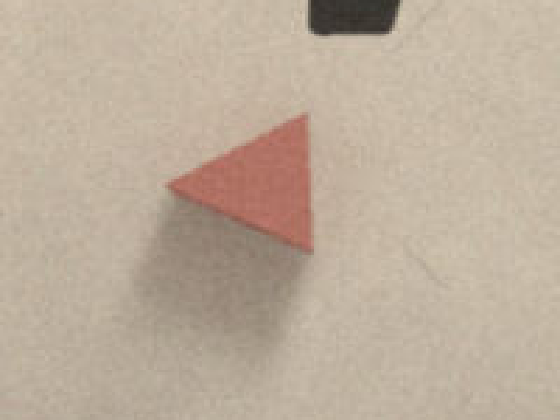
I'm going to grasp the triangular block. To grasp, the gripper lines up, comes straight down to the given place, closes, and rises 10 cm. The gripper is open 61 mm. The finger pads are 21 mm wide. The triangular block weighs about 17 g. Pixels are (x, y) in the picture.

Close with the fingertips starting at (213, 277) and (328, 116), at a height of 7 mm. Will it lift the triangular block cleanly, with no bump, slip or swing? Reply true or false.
true
